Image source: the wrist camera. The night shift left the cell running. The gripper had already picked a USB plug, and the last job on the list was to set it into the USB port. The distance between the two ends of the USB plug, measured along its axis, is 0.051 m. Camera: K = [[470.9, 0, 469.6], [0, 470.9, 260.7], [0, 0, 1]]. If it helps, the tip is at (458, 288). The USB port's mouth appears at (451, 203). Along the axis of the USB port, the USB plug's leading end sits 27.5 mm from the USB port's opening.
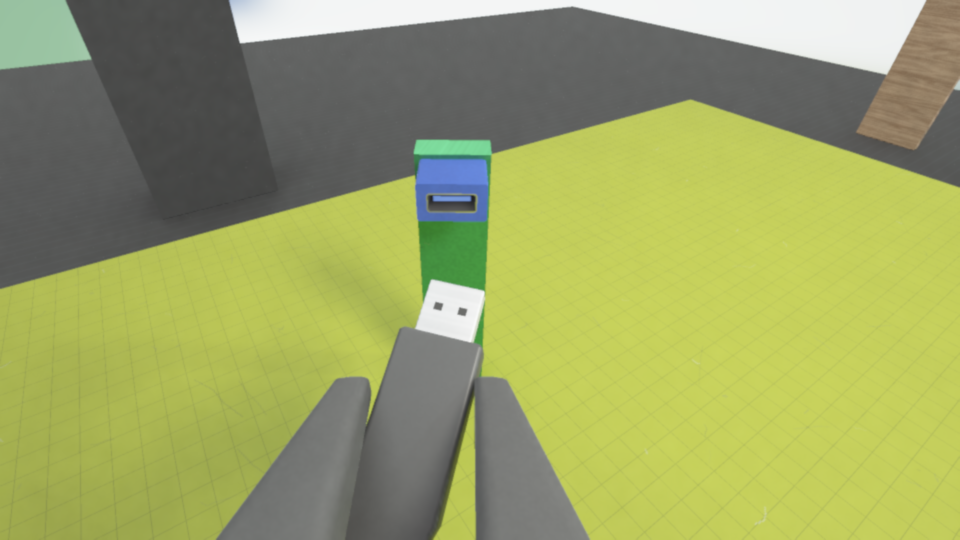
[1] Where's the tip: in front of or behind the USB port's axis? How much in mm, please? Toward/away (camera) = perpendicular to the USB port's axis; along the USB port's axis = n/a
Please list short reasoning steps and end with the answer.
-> Tip at (458, 288), USB port at (451, 203)
Gap along the axis ≈ 27.5 mm
Pushed straight in, it lands at (459, 221)
Its miss has a component of 18.1 px away from the viewer
Scale that way ≈ 3.28 px/mm
Offset = 18.1 / 3.28 = 5.5 mm
Final answer: 5.5 mm behind
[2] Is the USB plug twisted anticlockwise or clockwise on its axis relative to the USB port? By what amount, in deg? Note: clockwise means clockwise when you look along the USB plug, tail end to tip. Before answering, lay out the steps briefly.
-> Across its tip, its midline runs from (432, 283) to (484, 294)
Matched to the USB port, that would run from (432, 282) to (484, 294)
So it's rolled about 1° anticlockwise
Final answer: 1° anticlockwise
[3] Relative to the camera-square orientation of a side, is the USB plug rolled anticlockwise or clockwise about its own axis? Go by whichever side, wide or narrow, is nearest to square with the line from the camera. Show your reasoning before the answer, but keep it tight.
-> Across its tip, its midline runs from (432, 283) to (484, 294)
Square to the camera, that would run from (432, 281) to (484, 296)
So it's rolled about 11° anticlockwise
Final answer: Anticlockwise
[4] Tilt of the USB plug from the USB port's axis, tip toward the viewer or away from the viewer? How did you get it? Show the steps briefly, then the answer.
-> If it were straight, the USB plug would be seen about 40° from end-on
It's seen about 69° from end-on
Its tail end leans 69 - 40 = 29° away from the viewer, so its tip points toward the viewer
Final answer: Toward
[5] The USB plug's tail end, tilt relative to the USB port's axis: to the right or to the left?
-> Left
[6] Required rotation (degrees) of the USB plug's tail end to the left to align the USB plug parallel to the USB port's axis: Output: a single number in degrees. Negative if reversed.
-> -14
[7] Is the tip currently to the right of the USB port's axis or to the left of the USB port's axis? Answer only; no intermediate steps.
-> Right
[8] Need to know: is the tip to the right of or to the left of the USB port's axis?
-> Right
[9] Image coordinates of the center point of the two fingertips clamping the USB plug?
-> (422, 386)
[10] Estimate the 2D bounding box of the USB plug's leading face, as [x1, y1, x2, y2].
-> [431, 278, 485, 298]
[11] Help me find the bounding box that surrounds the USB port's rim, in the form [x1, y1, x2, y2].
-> [427, 194, 475, 211]
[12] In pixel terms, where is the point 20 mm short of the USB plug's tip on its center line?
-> (432, 377)
